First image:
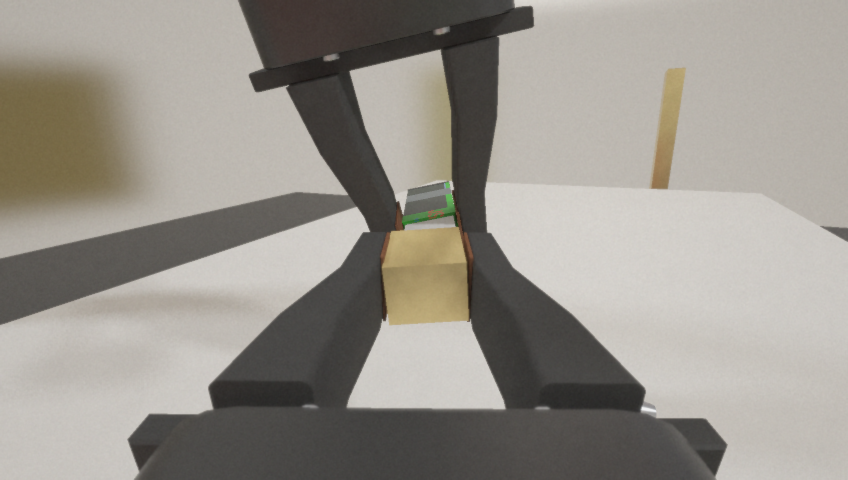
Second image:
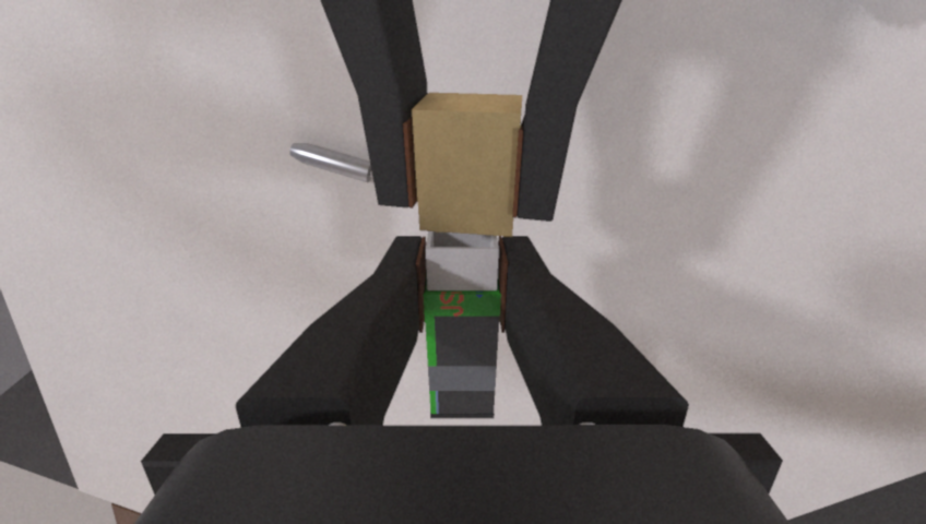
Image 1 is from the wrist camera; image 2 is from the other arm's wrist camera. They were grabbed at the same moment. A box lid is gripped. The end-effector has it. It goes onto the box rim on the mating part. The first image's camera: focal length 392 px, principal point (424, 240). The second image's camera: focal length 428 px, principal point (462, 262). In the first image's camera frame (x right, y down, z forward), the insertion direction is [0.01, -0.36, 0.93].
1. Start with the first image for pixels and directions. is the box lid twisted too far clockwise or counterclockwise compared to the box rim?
clockwise

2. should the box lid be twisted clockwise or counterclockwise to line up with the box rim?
counterclockwise

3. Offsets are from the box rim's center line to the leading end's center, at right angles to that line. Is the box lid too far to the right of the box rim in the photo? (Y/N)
N

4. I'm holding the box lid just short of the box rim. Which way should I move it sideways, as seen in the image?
Right.

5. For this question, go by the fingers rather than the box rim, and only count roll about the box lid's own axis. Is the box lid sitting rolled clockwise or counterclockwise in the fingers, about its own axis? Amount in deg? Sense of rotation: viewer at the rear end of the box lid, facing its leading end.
counterclockwise, 4 deg

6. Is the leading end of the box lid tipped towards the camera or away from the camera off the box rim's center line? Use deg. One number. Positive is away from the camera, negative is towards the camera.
0

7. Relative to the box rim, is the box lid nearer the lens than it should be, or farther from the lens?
Nearer

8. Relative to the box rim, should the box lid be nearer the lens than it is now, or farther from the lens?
Farther
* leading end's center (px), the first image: (426, 253)
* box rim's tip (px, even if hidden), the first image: (433, 250)
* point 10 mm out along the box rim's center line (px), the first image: (433, 261)
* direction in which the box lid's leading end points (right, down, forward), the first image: [0.01, -0.36, 0.93]
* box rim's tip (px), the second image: (462, 235)
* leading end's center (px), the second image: (469, 217)
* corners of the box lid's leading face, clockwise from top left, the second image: (433, 200), (514, 205), (512, 237), (419, 231)
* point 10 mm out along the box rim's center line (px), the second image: (462, 203)
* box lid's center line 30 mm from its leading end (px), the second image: (471, 104)
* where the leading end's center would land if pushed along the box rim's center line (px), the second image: (469, 239)
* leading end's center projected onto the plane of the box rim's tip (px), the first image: (426, 246)
